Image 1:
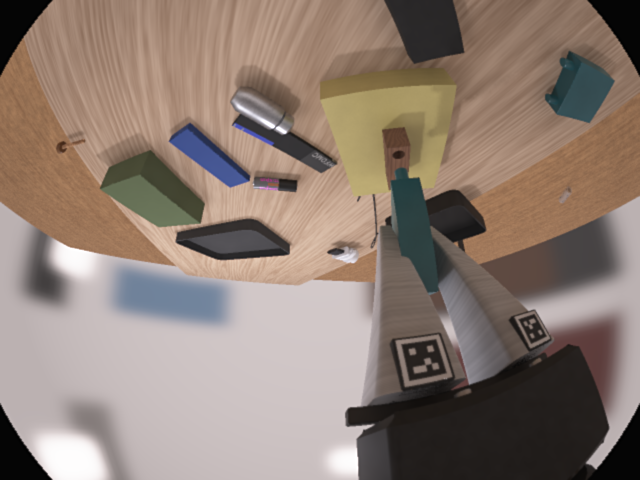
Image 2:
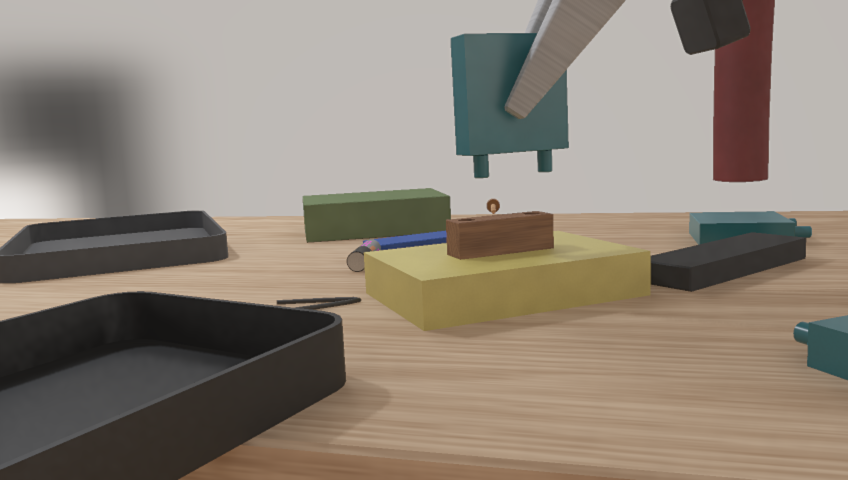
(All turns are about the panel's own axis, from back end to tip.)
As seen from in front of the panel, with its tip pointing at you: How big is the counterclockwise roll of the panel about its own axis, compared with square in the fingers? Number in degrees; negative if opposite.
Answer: -17
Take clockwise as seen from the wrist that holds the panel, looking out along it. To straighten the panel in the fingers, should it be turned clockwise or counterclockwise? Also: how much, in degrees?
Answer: clockwise, 17 degrees
